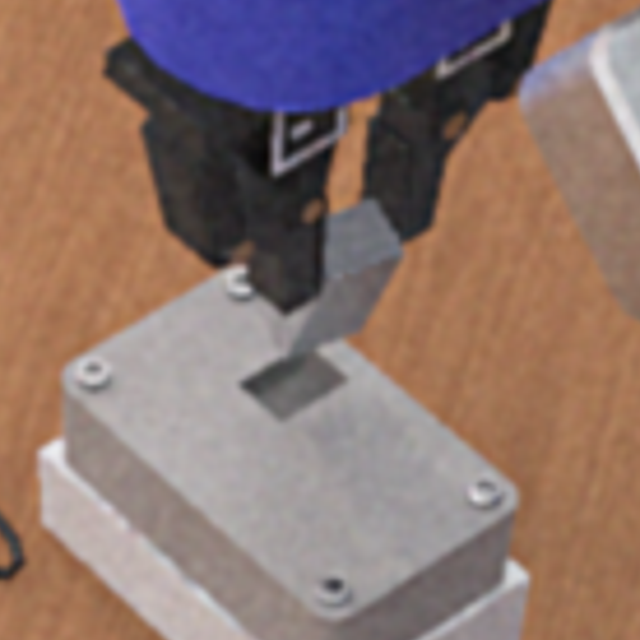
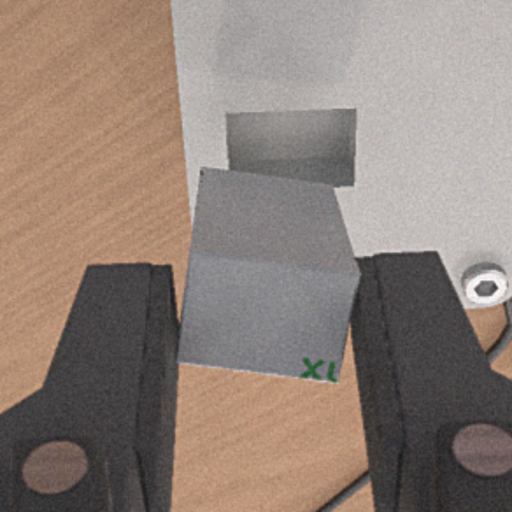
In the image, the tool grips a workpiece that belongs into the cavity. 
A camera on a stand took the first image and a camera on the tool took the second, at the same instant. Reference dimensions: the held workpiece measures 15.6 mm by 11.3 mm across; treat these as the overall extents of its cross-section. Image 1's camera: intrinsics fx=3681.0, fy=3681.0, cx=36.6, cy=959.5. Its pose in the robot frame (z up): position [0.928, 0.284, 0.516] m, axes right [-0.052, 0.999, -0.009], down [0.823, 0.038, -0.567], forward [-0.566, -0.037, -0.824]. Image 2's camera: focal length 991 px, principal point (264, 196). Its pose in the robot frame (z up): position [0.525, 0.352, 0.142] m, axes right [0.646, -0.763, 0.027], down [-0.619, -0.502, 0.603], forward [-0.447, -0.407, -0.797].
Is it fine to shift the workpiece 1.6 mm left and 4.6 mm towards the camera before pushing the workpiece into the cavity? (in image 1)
Not yet. Tilt the workpiece's tail end 13° left and 15° away from the camera, pivoting on its tip. Roll it 11° counterclockwise, as seen from its tail end. Then make that move, and push it straight in.

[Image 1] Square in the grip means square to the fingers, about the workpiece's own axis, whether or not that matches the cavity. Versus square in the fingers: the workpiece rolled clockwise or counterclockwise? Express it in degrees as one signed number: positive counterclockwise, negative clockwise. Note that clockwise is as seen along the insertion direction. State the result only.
-11
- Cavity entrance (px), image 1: (294, 382)
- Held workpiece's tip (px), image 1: (307, 319)
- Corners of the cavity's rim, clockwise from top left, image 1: (236, 384), (306, 341), (351, 379), (281, 423)
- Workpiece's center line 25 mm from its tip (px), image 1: (346, 248)
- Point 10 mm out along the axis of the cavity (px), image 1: (296, 341)
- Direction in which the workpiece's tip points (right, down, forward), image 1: [-0.19, 0.32, 0.93]
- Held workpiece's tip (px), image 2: (259, 220)
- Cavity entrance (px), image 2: (291, 151)
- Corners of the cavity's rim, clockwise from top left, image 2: (224, 113), (357, 108), (354, 186), (229, 191)
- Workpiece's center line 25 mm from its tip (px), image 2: (265, 306)
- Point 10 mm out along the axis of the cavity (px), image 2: (295, 199)
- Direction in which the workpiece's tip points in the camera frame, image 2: [-0.03, -0.30, 0.95]
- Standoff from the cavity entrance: 11.0 mm
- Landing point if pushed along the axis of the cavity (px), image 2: (257, 166)
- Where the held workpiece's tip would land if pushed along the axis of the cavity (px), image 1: (304, 363)

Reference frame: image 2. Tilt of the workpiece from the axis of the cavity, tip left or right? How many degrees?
Left, 1°
